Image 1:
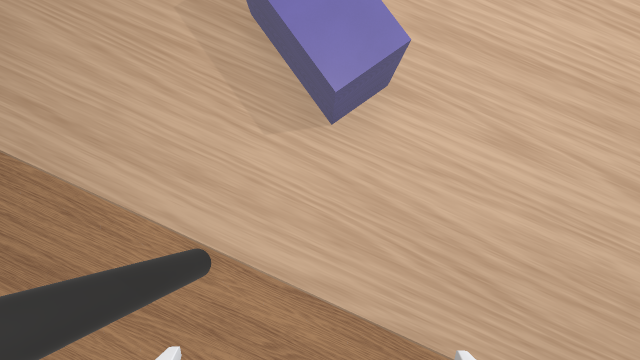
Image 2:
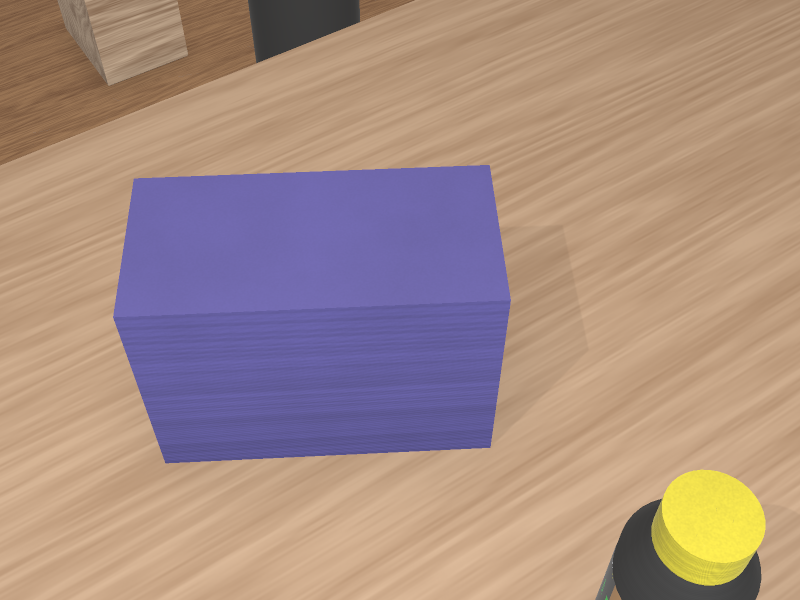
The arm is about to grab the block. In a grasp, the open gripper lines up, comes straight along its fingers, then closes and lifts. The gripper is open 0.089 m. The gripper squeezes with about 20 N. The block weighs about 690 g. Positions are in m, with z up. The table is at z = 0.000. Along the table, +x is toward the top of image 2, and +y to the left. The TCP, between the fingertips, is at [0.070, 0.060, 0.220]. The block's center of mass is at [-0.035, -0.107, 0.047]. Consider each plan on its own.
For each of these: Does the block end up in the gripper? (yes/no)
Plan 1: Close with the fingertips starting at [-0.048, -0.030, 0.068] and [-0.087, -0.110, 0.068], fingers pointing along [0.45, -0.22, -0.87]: no
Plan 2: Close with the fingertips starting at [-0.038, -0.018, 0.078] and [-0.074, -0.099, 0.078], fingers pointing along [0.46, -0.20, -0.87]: no
